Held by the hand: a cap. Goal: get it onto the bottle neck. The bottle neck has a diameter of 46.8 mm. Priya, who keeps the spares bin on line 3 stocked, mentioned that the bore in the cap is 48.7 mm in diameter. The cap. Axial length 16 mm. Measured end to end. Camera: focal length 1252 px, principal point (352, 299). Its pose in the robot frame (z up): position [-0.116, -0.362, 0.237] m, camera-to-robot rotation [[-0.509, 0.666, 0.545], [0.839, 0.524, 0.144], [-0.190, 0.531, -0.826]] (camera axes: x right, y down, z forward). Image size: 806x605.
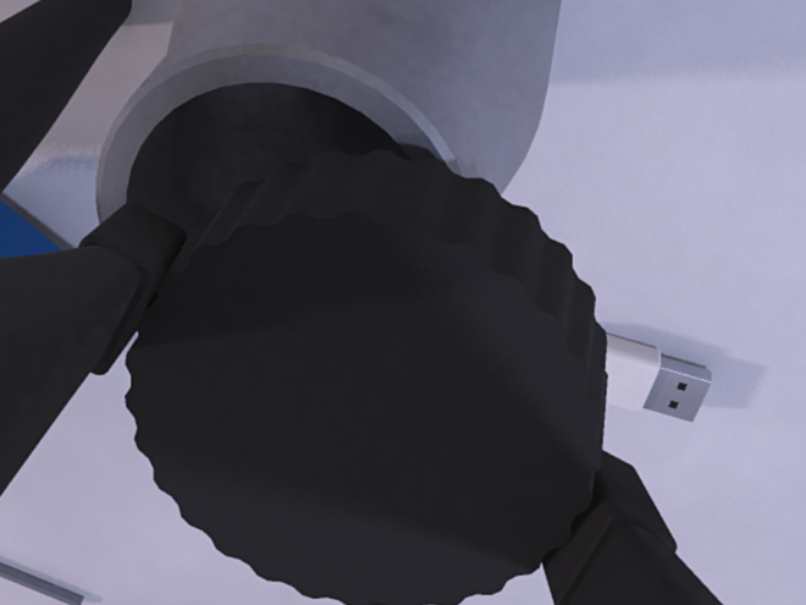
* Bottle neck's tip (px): (279, 232)
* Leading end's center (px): (381, 354)
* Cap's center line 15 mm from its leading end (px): (355, 427)
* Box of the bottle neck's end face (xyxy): [100, 54, 466, 385]
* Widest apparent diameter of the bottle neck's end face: 376 px
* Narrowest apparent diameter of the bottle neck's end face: 316 px
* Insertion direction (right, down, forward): [0.19, -0.53, 0.83]
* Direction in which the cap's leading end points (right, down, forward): [0.21, -0.50, 0.84]
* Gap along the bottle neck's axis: 3.6 mm
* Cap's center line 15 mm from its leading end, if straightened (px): (358, 431)
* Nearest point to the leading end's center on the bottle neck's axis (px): (272, 247)
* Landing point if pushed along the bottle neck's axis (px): (386, 338)
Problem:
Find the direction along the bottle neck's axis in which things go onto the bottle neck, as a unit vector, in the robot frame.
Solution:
[0.00, 0.00, -1.00]
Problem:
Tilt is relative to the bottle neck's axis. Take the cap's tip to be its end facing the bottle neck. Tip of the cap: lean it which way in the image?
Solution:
Left
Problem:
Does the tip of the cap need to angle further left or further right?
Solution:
Further left
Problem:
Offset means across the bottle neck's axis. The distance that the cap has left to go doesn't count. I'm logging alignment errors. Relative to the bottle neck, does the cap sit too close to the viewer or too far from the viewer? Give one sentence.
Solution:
It sits too far from the viewer.
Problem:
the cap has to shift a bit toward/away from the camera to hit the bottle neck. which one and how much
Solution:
toward, 8.8 mm
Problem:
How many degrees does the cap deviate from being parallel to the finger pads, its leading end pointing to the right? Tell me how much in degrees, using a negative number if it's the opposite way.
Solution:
2
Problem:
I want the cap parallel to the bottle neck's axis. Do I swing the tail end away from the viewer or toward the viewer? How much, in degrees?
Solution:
Away, 1 deg
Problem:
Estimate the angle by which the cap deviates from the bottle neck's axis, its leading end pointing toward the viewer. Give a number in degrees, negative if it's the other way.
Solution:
-1
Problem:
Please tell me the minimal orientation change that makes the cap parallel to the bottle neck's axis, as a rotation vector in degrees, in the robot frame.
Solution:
[-2, 1, 0]
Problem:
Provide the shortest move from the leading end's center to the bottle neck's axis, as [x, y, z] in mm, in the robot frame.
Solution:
[-4.8, -18.3, 0.0]
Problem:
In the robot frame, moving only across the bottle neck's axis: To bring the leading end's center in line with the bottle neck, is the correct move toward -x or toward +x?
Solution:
-x
